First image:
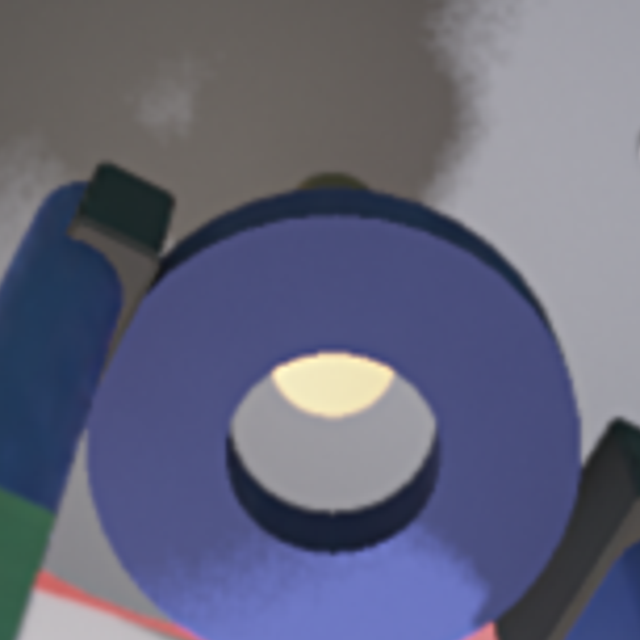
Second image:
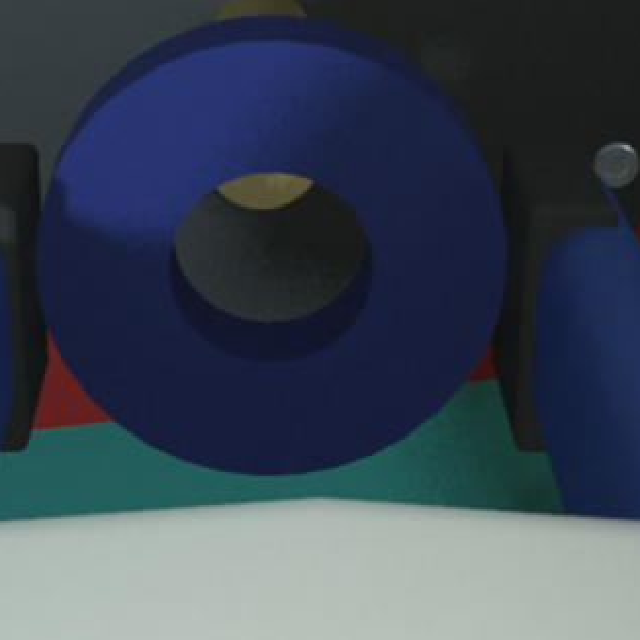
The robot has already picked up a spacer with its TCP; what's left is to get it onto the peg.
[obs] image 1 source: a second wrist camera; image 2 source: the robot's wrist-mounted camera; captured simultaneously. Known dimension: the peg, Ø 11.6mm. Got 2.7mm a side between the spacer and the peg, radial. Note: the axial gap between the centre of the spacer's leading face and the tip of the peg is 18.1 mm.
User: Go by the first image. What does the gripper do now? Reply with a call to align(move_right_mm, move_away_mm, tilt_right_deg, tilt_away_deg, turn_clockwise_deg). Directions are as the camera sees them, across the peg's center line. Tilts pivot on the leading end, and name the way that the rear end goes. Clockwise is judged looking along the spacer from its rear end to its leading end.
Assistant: align(0.1, 1.4, 0, 0, 0)
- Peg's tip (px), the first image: (333, 356)
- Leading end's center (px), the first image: (333, 417)
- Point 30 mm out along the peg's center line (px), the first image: (334, 491)
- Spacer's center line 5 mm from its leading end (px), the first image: (333, 440)
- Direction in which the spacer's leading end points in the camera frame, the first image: [0.00, -0.38, 0.92]
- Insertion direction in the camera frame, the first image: [0.00, -0.38, 0.92]
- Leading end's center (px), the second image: (270, 233)
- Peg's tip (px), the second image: (262, 153)
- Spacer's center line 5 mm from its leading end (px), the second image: (270, 254)
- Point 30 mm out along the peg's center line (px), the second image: (262, 273)
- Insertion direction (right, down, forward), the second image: [0.00, -0.38, 0.92]
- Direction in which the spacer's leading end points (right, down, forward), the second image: [0.00, -0.38, 0.92]
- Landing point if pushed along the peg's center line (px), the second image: (269, 164)
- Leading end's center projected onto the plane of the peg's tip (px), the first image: (332, 341)
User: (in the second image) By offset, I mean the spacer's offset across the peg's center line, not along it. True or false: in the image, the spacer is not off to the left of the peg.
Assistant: True
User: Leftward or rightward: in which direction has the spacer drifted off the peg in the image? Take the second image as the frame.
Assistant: Rightward
